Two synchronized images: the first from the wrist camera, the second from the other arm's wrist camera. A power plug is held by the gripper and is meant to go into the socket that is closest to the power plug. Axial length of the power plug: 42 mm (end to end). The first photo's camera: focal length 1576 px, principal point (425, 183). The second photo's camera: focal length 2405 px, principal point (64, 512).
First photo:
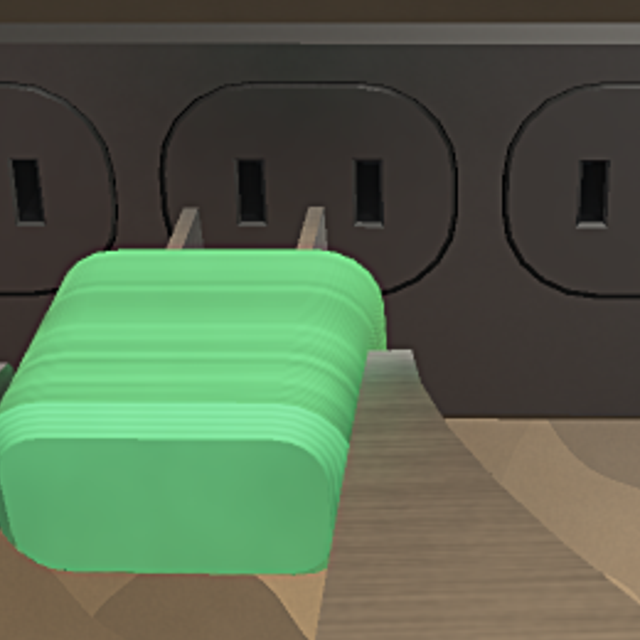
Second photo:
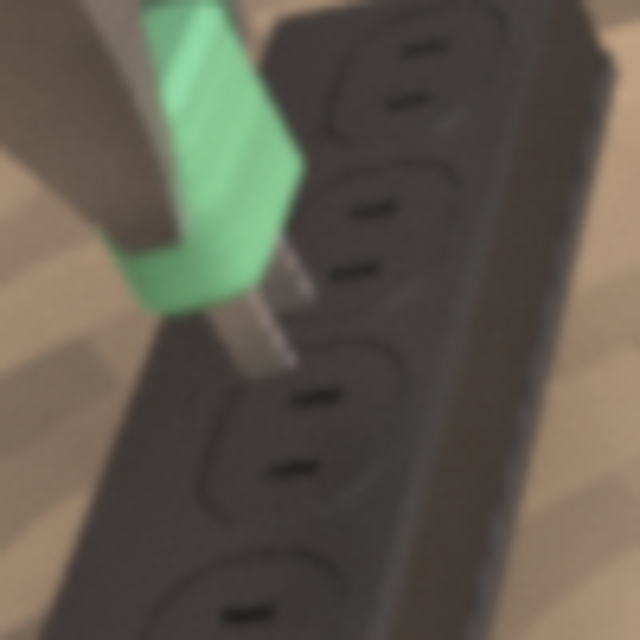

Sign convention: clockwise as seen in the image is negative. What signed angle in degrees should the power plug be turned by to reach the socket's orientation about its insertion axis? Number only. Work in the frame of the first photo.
-3

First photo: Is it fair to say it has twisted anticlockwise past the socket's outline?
Yes

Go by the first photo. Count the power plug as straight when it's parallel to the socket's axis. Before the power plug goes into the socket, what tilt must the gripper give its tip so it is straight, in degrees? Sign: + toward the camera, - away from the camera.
-4°

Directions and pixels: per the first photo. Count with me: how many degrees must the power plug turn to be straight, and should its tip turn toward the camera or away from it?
4 degrees, away from the camera.

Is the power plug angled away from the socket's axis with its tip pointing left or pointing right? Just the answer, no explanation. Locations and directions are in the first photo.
Right

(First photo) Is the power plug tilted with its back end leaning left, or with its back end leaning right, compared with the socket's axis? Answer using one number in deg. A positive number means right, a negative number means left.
-3

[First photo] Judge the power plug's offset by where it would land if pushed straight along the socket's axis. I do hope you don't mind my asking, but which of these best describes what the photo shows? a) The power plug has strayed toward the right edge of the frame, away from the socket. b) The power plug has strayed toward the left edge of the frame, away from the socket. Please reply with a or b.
b

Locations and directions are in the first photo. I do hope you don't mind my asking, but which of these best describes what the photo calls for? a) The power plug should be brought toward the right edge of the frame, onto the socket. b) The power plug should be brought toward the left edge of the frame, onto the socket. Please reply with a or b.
a

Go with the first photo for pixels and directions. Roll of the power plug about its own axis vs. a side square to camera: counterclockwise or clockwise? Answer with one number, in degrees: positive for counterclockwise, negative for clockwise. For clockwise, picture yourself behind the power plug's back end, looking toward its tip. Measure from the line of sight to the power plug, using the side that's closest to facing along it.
21

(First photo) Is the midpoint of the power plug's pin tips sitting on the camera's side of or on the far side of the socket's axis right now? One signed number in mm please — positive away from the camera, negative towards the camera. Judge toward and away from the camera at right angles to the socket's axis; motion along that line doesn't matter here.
-0.1
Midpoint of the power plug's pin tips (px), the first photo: (257, 232)
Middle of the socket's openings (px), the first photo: (309, 193)
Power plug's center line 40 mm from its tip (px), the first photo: (171, 490)
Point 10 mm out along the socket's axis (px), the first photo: (301, 235)
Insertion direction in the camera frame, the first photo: [0.01, -0.42, 0.91]
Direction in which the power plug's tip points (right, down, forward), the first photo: [0.08, -0.48, 0.87]
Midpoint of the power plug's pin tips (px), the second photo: (282, 340)
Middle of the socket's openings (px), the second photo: (301, 430)
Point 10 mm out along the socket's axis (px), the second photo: (271, 374)
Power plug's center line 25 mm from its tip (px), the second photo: (194, 182)
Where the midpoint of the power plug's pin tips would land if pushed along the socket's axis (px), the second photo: (317, 405)
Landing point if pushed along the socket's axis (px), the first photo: (268, 184)
